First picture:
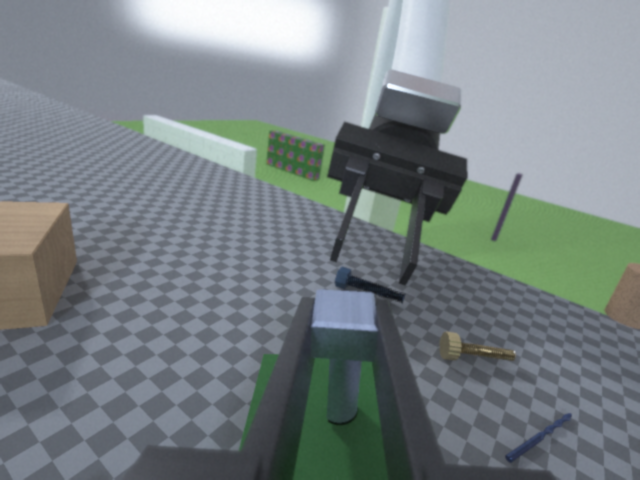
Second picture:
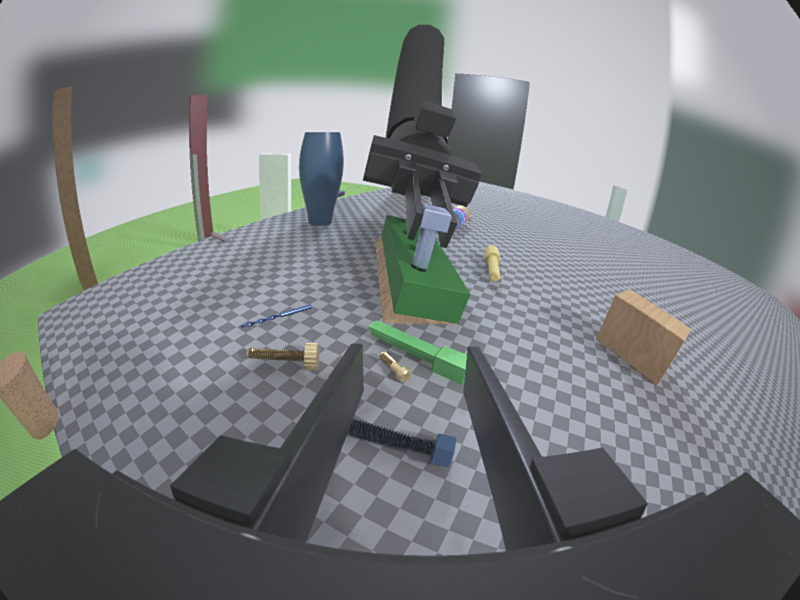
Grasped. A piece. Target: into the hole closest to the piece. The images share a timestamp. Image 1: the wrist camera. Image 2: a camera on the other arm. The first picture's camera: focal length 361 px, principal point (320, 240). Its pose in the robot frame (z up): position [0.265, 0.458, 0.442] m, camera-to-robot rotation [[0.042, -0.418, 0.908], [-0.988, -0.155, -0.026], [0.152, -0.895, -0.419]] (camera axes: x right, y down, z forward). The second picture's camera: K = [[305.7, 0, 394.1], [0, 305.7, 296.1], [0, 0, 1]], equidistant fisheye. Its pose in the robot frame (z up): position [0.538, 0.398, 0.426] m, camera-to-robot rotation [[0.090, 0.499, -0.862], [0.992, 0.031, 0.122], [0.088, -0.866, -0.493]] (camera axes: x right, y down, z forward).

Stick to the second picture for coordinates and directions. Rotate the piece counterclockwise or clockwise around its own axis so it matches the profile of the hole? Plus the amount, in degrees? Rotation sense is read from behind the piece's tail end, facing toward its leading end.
counterclockwise, 2 deg
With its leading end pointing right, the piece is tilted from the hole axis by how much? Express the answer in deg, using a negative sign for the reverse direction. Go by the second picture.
+2
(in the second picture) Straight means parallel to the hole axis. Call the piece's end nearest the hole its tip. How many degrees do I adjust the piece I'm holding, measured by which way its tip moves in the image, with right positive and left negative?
-2°
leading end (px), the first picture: (338, 406)
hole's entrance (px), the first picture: (339, 408)
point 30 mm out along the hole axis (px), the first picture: (340, 337)
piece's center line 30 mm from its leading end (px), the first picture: (343, 333)
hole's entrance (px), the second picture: (419, 267)
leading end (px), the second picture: (421, 264)
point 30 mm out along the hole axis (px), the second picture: (432, 226)
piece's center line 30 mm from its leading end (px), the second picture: (432, 223)
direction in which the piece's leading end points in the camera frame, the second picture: [-0.21, 0.86, 0.47]
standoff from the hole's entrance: 2.0 mm
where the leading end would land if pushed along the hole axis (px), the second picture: (420, 267)
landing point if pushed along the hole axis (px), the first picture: (338, 410)
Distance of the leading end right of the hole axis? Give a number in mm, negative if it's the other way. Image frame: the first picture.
-0.3
